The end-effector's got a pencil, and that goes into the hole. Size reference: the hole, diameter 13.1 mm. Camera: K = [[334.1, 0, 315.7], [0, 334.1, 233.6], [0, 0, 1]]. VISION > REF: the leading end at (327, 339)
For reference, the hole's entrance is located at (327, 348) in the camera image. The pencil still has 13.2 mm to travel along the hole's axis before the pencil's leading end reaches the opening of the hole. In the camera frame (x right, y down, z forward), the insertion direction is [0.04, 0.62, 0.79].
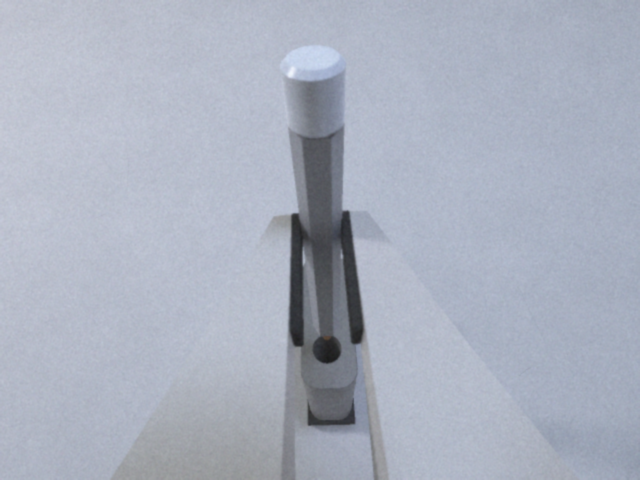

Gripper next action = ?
It's lined up and straight, so guide it straight in.

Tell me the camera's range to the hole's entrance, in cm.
15.8 cm

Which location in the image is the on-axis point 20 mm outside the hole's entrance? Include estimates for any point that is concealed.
(326, 331)

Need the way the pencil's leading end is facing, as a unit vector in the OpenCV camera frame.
[0.04, 0.62, 0.79]

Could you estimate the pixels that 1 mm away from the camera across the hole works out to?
2.2

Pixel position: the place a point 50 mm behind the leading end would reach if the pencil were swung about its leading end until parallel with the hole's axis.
(323, 277)

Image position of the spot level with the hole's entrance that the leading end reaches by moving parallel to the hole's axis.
(327, 350)
